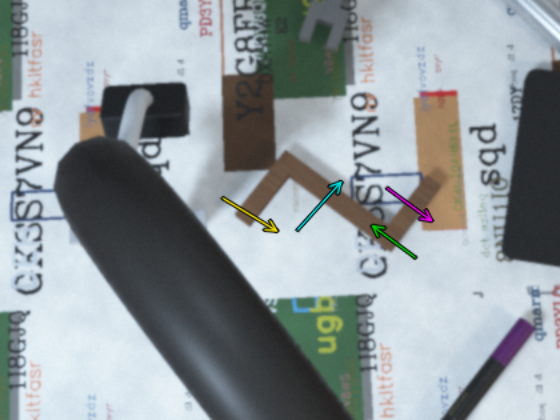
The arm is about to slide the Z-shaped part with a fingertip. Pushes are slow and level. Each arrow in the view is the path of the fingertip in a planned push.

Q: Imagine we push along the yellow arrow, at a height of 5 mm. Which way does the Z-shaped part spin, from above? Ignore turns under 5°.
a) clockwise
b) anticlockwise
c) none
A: b
